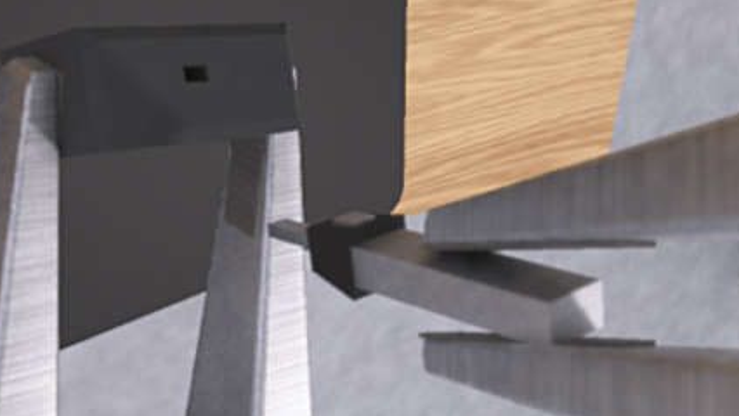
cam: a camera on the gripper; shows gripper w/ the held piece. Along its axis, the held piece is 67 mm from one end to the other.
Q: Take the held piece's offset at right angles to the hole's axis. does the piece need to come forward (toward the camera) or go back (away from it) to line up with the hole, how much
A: forward, 10.6 mm

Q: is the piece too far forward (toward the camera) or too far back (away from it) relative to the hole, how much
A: too far back, 10.6 mm

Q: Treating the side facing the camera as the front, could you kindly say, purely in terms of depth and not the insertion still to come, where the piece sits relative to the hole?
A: Behind it

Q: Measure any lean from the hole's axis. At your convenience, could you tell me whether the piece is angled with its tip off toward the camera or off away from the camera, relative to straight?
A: Away

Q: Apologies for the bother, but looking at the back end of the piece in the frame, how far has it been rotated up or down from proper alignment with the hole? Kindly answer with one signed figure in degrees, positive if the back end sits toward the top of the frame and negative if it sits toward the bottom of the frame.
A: -11°

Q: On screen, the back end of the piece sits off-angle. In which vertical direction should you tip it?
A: Up

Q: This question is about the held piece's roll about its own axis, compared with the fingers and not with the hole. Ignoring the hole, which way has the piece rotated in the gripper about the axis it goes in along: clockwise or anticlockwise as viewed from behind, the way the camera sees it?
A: anticlockwise

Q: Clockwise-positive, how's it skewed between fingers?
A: -18°

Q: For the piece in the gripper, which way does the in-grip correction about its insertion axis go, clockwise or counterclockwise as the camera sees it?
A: clockwise

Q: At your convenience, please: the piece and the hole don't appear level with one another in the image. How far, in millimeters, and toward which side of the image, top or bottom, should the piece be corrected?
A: Toward the top, 26.4 mm

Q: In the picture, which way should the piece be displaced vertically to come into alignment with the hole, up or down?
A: Up

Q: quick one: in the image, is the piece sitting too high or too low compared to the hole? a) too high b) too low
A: b
